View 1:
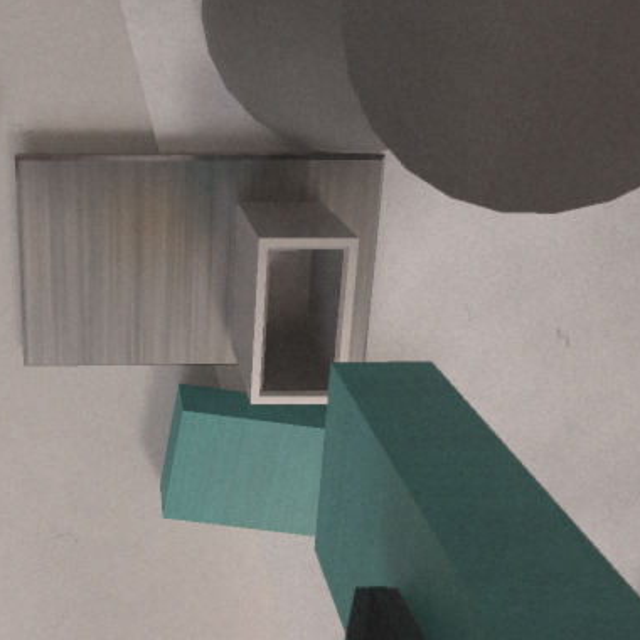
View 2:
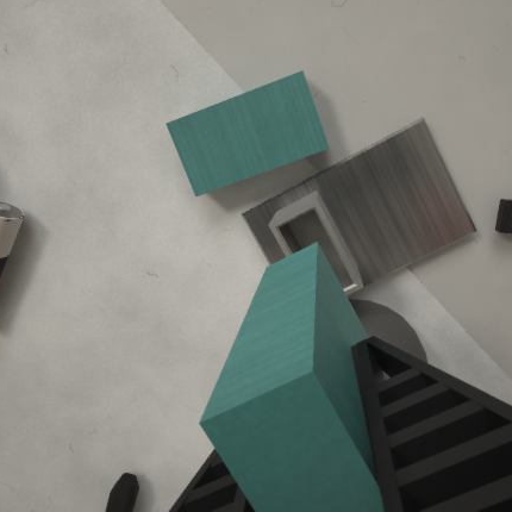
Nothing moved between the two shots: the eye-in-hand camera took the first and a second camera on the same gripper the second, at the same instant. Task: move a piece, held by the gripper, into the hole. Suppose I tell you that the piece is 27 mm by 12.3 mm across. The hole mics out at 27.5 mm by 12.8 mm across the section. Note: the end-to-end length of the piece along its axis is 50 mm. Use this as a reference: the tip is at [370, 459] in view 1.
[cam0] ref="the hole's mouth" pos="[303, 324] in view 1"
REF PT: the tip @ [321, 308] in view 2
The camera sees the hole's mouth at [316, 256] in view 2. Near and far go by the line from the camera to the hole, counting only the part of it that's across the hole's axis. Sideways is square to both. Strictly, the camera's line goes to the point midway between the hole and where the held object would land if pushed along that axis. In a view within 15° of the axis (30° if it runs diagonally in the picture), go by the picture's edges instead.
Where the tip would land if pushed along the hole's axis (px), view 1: [295, 323]
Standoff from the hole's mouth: 0.0429 m
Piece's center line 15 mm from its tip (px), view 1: [415, 538]
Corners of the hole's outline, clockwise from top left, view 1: [271, 251], [345, 250], [332, 392], [263, 393]
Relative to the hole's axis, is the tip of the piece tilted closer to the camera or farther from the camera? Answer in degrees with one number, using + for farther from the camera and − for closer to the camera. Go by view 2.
0
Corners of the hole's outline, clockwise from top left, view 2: [277, 228], [314, 209], [354, 284], [318, 301]
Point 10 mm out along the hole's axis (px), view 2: [316, 265]
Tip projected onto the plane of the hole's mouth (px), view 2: [320, 255]
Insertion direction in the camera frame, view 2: [0.04, -0.20, 0.98]
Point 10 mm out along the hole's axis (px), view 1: [316, 348]
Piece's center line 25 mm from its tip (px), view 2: [321, 370]
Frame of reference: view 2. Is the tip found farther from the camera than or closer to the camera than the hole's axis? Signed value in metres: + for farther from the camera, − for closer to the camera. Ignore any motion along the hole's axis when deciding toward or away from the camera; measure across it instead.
-0.0005
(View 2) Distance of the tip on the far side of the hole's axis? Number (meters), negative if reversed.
-0.0005
